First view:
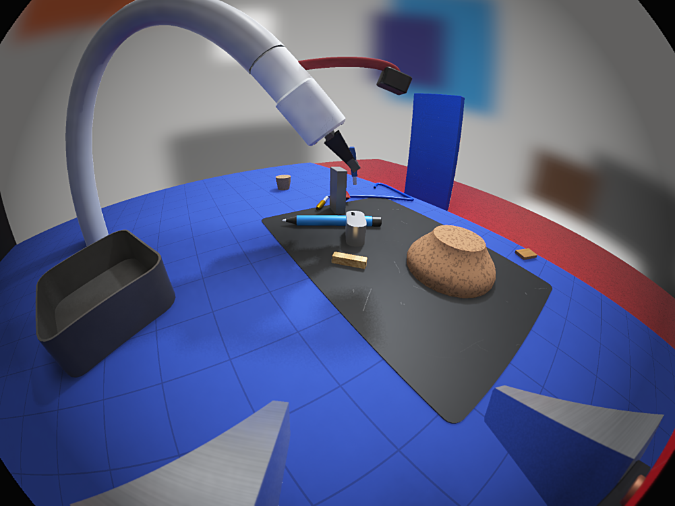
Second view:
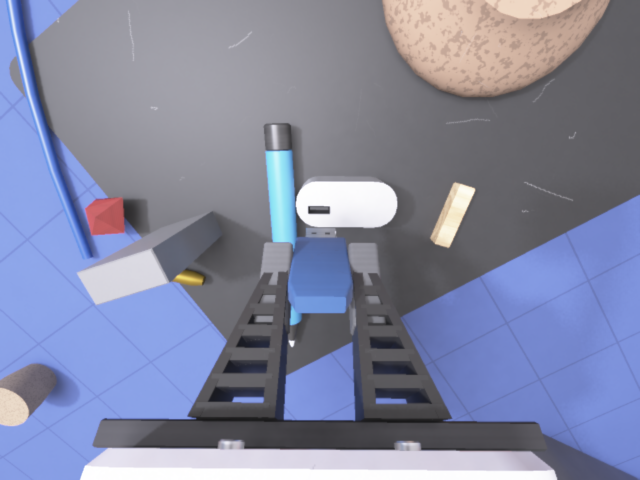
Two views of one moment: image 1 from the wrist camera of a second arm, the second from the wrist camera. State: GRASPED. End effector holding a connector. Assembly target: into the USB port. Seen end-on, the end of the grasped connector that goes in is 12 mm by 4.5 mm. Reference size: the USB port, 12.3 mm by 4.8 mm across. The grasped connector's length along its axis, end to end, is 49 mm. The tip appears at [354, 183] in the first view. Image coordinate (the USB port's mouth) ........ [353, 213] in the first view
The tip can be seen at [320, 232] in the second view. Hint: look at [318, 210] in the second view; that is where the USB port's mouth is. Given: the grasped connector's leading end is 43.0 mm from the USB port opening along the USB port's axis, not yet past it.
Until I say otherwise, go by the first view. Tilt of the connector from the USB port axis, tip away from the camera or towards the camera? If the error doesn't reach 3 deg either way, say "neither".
neither
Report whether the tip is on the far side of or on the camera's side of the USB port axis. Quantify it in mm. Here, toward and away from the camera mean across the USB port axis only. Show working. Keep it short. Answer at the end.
The first view: tip at [354, 183], USB port at [353, 213]
The second view: tip at [320, 232], USB port at [318, 210]
Let g be the gap along the axis, d the offset away from the first view's camera, and s the offset to the right in the first view
s ≈ -0.1 mm
In the first view it looks 39.4 mm out along the axis: 0.93 g + 0.37 d = 39.4
In the second view it looks 1.6 mm across the axis (right is positive): -1.0 d + 0.01 s = 1.6
Solving: g = 43.0 mm, d = -1.6 mm
So: 1.6 mm to the camera's side
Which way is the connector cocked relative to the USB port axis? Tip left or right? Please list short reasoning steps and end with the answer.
Tip at [354, 183]
30 mm back along its center line: [353, 161]
If it were straight, that would be at [356, 161]
The difference has a component of 3.0 px left
At about 0.79 px/mm, that's 3.0 / 0.79 = 3.8 mm
Its back end leans asin(3.8 / 30) = 7° that way, so its tip points right
So: right
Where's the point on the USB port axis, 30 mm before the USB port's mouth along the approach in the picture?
[354, 193]
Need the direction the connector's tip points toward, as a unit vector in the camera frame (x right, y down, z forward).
[0.10, 0.85, 0.51]
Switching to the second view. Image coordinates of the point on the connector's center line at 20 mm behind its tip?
[320, 255]
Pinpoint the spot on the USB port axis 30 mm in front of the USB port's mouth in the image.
[317, 224]
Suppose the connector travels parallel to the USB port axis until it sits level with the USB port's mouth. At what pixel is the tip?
[321, 210]
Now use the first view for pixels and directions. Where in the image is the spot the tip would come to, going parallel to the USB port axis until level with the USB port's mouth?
[353, 214]
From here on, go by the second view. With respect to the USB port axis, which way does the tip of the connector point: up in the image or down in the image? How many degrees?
7 deg up
